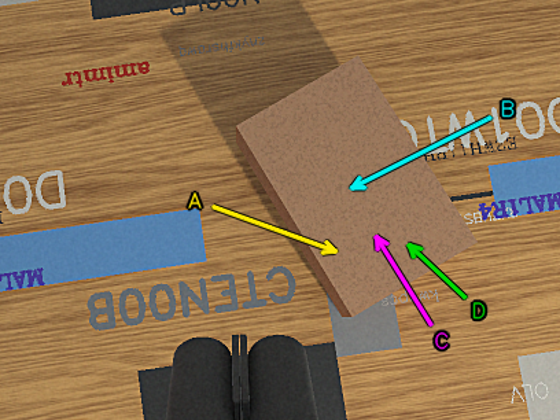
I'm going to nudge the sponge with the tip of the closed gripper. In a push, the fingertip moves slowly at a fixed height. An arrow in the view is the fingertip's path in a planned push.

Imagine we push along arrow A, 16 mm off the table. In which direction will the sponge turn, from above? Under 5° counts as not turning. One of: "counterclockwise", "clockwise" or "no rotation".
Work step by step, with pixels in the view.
The push goes from [213, 206] to [335, 251].
In the view, it goes mostly right.
The center of mass is at [349, 189].
The push's line passes below the center of mass.
Pushing right, below the center of mass, turns it counterclockwise.
Answer: counterclockwise
